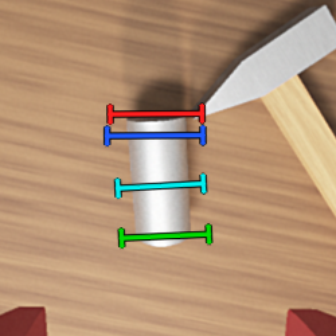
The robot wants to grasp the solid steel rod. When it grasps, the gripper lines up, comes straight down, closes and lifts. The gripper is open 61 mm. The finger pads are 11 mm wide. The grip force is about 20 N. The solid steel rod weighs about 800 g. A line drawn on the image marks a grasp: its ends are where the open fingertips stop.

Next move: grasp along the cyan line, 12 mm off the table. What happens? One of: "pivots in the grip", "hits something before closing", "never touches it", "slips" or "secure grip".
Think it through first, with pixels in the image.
Open fingertips: (117, 188) and (203, 183)
Way in: clear.
The fingers overlap it by 28 mm from their tips.
Width at the pads: 39 mm
Once gripped, the pads press on it head-on.
Weight: about 800 g
Center of mass: (159, 176), 9 mm horizontally from the middle of where it's gripped
The pads can hold that.
Answer: secure grip
